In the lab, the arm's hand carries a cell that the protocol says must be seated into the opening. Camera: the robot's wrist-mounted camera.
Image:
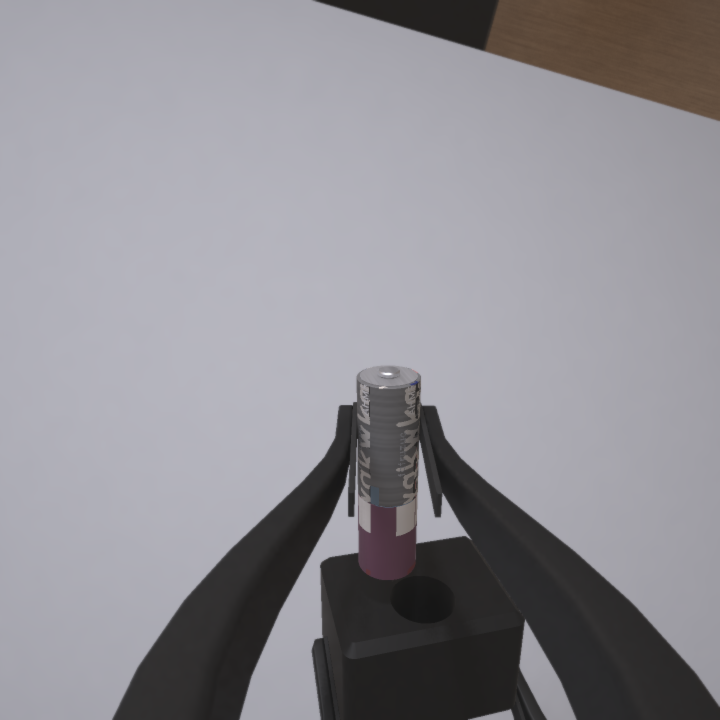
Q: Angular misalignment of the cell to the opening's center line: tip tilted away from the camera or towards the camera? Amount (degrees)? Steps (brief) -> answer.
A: Tip at (387, 561)
50 mm back along its center line: (388, 375)
If it were straight, that would be at (390, 374)
The difference has a component of 0.3 px towards the camera
At about 1.59 px/mm, that's 0.3 / 1.59 = 0.2 mm
Its rear end leans asin(0.2 / 50) = 0° that way
=> 0°
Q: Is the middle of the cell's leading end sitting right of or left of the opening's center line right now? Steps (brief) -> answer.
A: Tip at (387, 561), opening at (422, 598)
Gap along the axis ≈ 11.5 mm
Pushed straight in, it lands at (386, 598)
Its miss has a component of 36.3 px left
Scale that way ≈ 3.9 px/mm
Offset = 36.3 / 3.9 = 9.3 mm
=> Left
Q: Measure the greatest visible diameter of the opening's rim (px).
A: 66
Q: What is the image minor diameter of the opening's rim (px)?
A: 47
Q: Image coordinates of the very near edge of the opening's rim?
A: (422, 623)
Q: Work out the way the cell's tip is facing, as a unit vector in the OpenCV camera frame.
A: [0.01, 0.94, 0.33]
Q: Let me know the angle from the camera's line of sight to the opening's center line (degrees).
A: 48
